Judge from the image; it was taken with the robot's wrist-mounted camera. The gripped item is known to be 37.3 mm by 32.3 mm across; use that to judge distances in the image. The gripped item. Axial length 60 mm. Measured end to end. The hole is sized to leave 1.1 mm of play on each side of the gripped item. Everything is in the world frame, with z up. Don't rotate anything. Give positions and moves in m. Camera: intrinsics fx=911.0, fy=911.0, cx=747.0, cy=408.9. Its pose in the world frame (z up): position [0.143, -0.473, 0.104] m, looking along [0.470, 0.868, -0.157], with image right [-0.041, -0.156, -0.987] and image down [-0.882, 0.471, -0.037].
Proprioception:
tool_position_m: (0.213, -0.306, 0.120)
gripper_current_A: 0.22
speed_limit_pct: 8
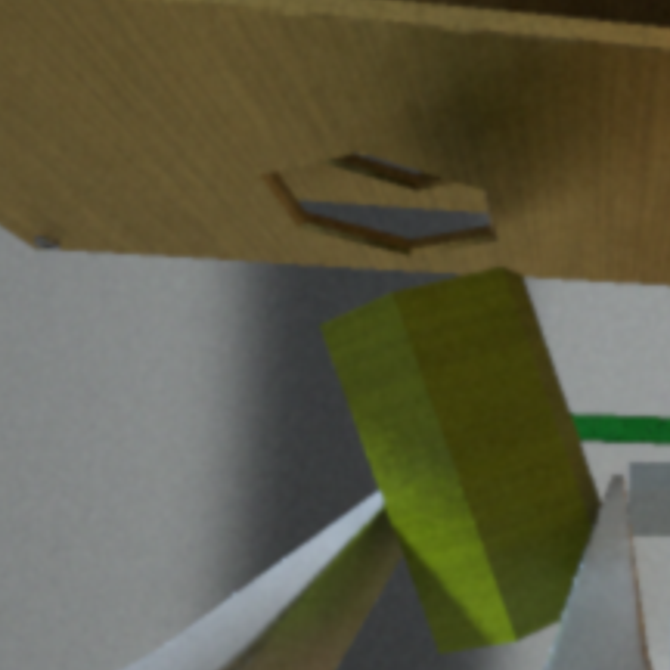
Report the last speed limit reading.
8%
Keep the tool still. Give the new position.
(0.213, -0.306, 0.120)
